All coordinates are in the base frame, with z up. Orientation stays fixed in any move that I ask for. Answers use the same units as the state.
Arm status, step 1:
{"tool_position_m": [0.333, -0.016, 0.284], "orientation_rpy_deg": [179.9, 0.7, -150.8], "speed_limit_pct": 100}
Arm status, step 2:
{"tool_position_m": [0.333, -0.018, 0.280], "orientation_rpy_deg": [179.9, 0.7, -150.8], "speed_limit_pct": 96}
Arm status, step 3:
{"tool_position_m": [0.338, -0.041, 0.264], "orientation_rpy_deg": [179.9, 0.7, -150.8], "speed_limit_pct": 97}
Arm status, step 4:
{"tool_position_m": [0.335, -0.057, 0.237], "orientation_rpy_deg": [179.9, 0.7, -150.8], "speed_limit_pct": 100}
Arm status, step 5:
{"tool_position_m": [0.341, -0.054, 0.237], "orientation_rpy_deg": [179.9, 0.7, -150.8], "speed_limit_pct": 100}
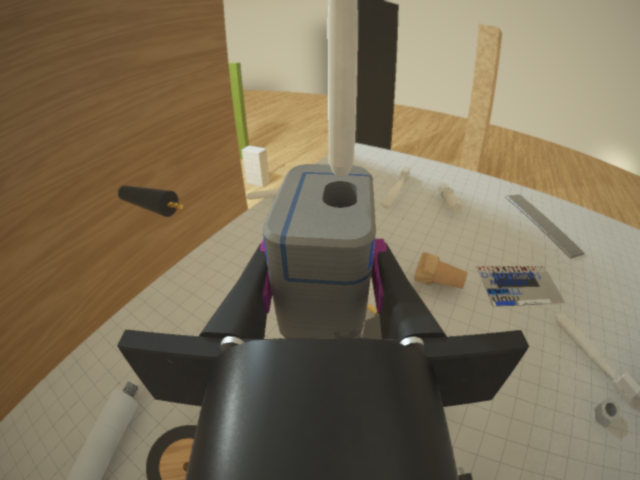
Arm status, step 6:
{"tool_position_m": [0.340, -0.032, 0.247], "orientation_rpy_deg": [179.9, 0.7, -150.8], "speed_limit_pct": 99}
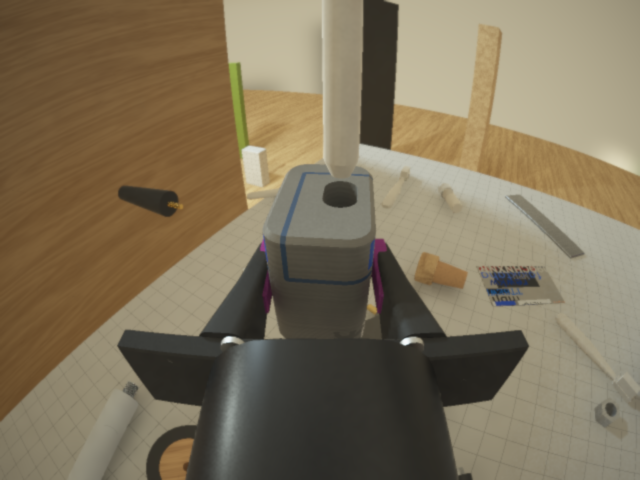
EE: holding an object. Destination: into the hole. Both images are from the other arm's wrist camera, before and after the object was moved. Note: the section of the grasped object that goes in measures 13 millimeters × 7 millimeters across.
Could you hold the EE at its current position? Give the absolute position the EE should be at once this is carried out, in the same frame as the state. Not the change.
[0.340, -0.032, 0.247]
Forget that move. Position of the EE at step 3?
[0.338, -0.041, 0.264]
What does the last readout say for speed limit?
99%
